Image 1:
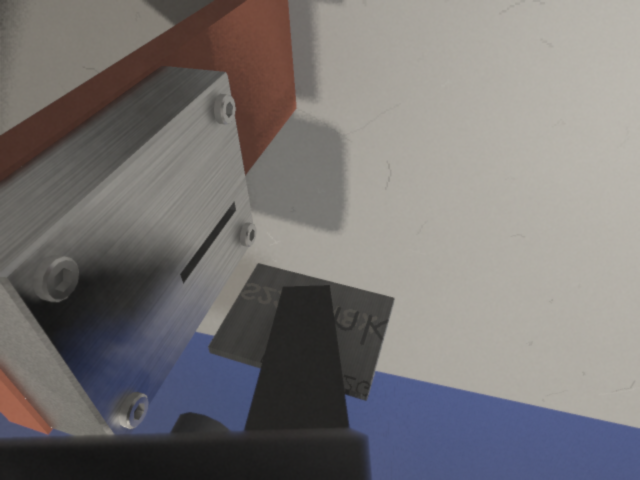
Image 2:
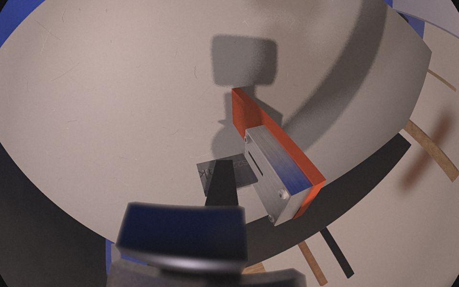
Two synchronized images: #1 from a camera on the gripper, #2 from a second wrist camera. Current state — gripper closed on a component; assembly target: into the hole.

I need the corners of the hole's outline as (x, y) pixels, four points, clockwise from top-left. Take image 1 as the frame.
(234, 200), (236, 210), (183, 284), (179, 274)
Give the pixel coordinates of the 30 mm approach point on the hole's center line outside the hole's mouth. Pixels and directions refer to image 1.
(343, 265)
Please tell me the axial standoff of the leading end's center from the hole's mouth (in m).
0.008 m
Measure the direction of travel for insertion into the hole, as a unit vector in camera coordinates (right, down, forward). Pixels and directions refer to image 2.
[0.95, -0.24, 0.22]
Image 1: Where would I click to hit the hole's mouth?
(210, 239)
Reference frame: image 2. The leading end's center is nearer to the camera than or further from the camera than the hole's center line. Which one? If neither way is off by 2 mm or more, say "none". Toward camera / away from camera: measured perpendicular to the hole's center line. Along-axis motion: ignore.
nearer
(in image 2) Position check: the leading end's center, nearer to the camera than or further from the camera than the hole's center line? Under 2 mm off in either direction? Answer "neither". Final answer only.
nearer
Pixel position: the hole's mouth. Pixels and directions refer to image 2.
(255, 162)
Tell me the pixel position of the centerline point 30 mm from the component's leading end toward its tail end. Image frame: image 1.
(372, 342)
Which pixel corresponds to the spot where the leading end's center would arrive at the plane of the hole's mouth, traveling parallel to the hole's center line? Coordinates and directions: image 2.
(261, 163)
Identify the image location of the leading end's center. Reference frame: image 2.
(250, 166)
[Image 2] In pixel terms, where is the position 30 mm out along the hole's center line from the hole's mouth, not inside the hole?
(215, 174)
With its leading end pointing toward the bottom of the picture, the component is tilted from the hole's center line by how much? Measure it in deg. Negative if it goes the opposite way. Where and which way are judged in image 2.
1.9
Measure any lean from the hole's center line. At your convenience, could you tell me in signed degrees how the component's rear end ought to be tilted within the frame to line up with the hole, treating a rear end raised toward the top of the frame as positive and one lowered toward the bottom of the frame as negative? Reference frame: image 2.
-1.9°
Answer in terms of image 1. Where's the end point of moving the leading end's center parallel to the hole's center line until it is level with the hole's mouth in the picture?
(199, 296)
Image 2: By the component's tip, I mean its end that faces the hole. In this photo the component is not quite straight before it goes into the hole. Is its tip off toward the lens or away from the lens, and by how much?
Away from the lens, 2.9°
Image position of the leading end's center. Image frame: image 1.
(235, 304)
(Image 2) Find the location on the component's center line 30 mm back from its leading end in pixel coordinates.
(203, 178)
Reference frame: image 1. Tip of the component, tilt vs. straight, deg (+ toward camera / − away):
2.4°
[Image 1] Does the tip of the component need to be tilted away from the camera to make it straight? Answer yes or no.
yes
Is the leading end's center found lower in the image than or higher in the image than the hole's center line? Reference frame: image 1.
lower
